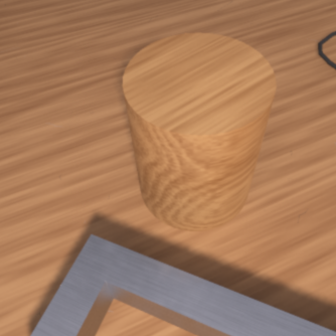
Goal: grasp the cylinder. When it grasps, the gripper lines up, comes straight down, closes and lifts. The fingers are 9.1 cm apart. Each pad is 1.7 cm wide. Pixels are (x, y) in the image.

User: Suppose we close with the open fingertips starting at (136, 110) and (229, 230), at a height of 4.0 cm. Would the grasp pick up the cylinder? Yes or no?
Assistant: Yes
